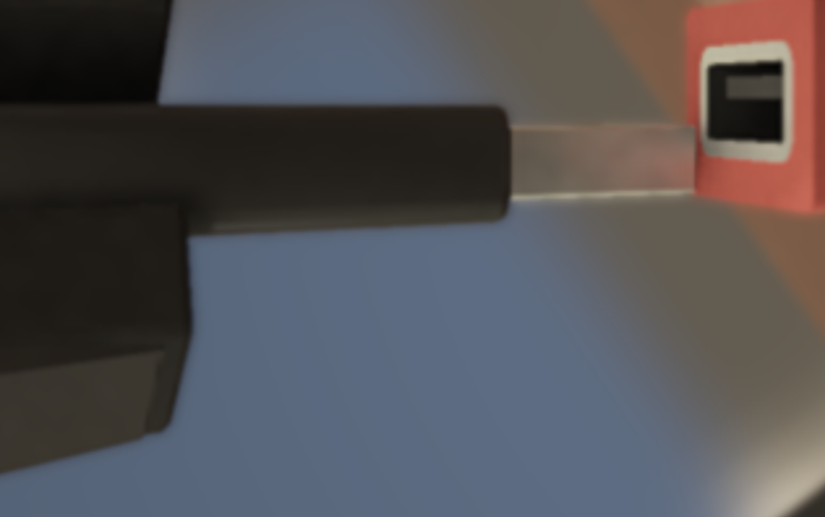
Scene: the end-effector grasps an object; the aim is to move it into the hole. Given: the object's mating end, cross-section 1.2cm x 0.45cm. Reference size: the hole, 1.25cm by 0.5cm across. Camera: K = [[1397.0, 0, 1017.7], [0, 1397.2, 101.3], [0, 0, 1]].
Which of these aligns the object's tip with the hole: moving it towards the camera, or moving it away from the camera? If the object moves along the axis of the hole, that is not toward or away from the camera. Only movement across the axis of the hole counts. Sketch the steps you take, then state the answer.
Tip at (666, 157), hole at (743, 101)
Gap along the axis ≈ 0.8 mm
Pushed straight in, it lands at (677, 156)
Its miss has a component of 66.9 px away from the camera
Scale that way ≈ 5.59 px/mm
Offset = 66.9 / 5.59 = 12.0 mm
So: towards

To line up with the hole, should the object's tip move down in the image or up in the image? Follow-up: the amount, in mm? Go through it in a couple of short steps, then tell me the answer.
Tip at (666, 157), hole at (743, 101)
Gap along the axis ≈ 0.8 mm
Pushed straight in, it lands at (677, 156)
Its miss has a component of 54.1 px down in the image
Scale that way ≈ 15.24 px/mm
Offset = 54.1 / 15.24 = 3.5 mm
So: up, 3.5 mm
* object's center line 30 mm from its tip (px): (154, 168)
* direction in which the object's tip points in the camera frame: [0.83, 0.00, 0.55]
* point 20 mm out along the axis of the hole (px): (396, 101)
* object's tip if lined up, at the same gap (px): (732, 101)
